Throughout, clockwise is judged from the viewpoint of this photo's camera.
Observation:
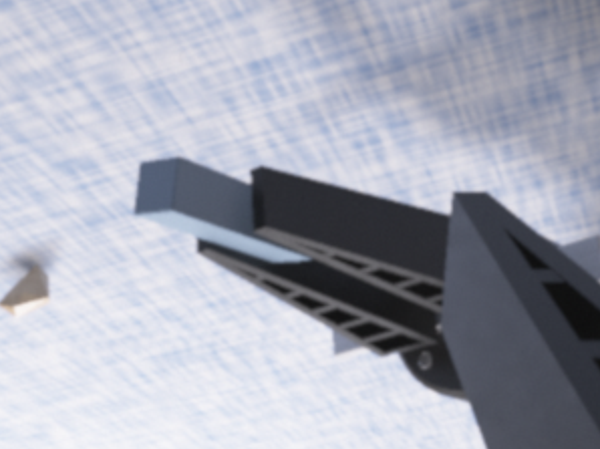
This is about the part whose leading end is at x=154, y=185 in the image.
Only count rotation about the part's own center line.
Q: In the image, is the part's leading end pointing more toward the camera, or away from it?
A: toward
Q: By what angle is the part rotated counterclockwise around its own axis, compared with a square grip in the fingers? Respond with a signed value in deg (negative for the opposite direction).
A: -13
